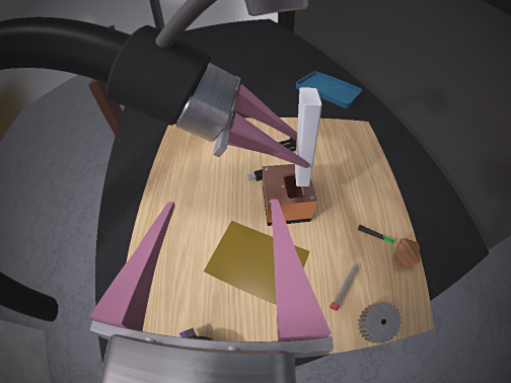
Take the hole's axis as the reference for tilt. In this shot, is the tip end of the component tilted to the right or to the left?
It's tilted to the right.
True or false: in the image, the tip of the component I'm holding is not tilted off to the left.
True
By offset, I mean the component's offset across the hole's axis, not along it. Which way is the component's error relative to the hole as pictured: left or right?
Right
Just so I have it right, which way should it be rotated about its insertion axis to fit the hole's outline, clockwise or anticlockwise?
Anticlockwise
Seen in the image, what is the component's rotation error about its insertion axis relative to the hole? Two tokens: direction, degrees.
clockwise 7
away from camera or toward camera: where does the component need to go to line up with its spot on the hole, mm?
toward camera, 3 mm
